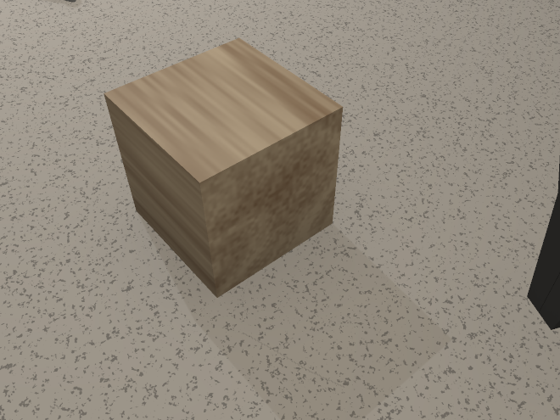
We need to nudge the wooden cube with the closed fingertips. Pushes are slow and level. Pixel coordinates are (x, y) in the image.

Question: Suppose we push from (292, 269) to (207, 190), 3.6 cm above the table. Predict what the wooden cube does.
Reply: It slides, and turns clockwise by about 25° (seen from above).
